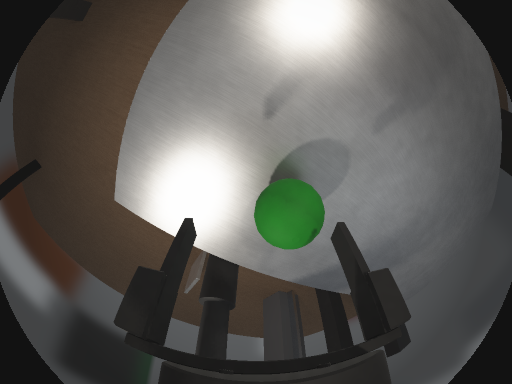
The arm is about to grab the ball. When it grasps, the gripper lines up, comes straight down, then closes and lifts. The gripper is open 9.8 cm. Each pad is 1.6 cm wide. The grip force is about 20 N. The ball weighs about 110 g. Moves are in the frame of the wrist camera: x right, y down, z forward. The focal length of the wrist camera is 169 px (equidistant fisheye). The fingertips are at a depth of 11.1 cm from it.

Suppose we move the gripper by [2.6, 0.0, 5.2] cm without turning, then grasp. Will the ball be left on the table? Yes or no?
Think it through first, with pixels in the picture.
Open fingertips: [239, 216] and [333, 217]
Their height above the table: 4.1 cm
Way in: clear.
The fingers overlap it by 3.0 cm from their tips.
Width at the pads: 6.9 cm
Once gripped, the pads press on it about 10° from head-on.
Weight: about 110 g
Center of mass: [289, 213], 0.2 cm horizontally from the middle of where it's gripped
The pads can hold that.
Answer: No

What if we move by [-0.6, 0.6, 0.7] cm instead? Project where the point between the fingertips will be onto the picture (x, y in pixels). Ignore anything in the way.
[258, 235]

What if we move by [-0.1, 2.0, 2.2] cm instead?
[263, 247]

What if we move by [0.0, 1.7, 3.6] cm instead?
[263, 240]

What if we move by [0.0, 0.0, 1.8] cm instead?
[265, 224]
